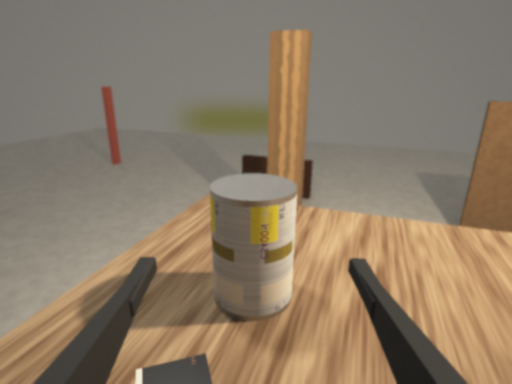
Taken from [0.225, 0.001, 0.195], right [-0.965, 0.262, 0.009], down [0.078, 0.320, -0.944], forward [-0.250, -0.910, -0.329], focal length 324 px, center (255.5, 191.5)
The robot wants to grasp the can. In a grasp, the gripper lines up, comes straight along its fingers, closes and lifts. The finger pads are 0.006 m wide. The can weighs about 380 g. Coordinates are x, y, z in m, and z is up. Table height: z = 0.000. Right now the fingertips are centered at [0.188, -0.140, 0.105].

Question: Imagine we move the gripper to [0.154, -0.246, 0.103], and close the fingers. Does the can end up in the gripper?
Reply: Yes
